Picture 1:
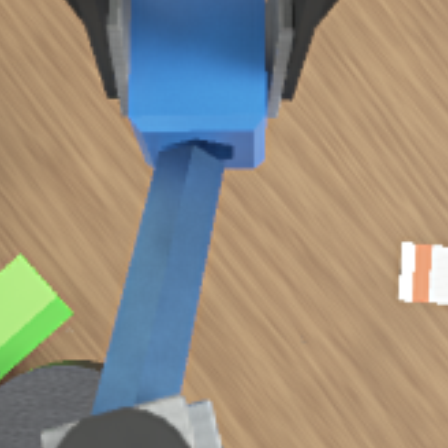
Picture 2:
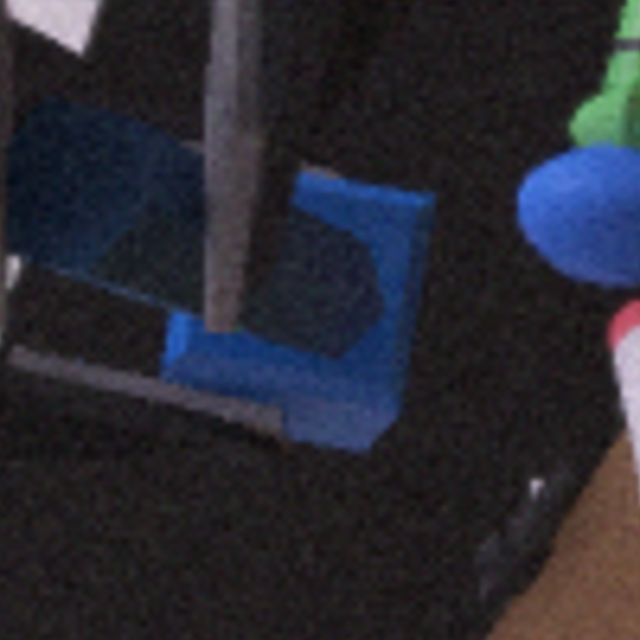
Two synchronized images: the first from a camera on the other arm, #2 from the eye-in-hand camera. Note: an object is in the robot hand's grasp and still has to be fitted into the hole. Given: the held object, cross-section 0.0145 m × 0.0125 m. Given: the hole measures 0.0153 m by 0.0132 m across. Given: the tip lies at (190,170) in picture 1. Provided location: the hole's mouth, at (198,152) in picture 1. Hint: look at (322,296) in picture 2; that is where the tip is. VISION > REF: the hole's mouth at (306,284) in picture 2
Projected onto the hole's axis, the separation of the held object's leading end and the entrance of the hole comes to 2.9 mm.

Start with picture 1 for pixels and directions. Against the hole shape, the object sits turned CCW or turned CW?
CW

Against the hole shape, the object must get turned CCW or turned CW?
CCW

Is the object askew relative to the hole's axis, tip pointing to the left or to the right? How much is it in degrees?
right, 9.4°

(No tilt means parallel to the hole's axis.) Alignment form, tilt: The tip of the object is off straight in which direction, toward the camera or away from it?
The tip is off straight by 23.5° away from the camera.

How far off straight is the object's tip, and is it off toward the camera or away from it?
23.5°, away from the camera
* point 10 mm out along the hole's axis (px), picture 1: (198,204)
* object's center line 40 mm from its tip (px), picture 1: (148,356)
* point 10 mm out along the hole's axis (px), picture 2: (316,262)
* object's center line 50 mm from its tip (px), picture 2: (129,212)
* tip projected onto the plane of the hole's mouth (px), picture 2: (319,302)
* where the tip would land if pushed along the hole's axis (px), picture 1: (190,155)

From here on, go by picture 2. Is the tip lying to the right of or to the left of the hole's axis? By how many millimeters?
right, 1.4 mm

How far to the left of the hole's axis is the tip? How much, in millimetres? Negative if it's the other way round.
-1.4
